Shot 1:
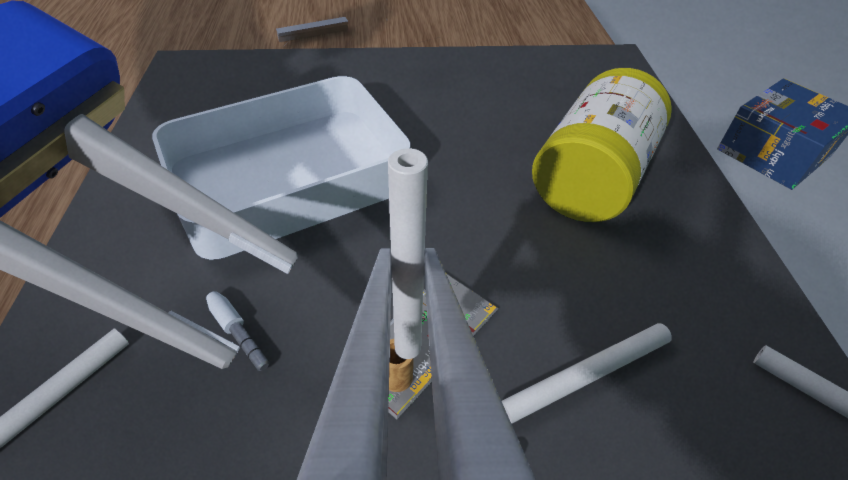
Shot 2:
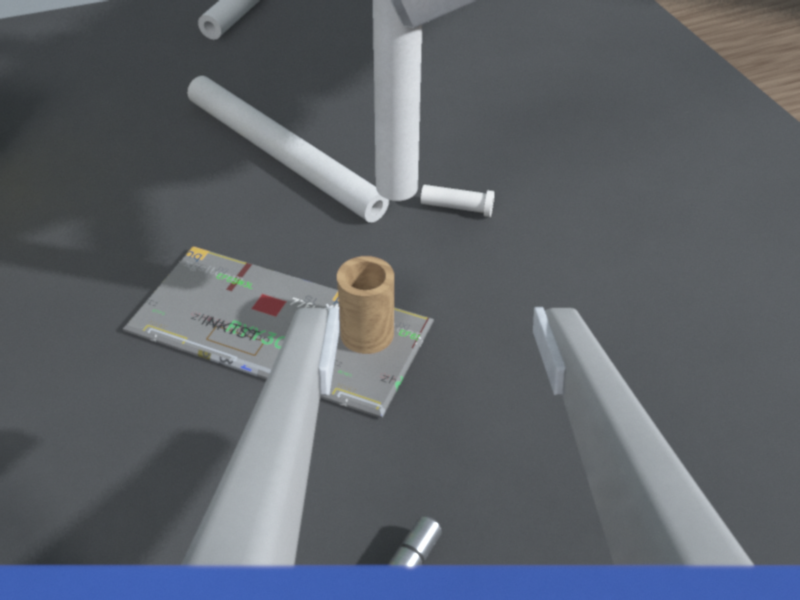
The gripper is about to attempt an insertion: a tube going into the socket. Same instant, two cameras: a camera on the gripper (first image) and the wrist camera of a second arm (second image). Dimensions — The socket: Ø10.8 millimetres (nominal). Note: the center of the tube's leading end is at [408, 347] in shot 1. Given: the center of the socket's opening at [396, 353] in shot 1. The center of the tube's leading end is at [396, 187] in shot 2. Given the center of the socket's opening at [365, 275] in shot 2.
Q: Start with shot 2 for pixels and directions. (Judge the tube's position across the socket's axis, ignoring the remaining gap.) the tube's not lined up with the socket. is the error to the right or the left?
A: to the right
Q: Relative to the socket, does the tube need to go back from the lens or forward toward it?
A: Forward toward the lens, 8.0 mm.
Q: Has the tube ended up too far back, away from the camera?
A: Yes
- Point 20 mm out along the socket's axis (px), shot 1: [395, 328]
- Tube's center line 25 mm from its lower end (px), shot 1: [407, 311]
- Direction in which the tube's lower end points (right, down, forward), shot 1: [-0.01, 0.67, 0.74]
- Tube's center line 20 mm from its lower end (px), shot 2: [397, 120]
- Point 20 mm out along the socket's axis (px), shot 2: [363, 217]
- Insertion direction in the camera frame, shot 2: [-0.01, 0.70, 0.72]
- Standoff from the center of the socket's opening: 0.0230 m
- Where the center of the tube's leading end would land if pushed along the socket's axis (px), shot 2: [396, 254]
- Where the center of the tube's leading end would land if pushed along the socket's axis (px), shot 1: [408, 374]
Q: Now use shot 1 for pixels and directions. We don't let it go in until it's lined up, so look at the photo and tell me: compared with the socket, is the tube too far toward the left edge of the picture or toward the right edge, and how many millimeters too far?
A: Toward the right edge, 4.8 mm
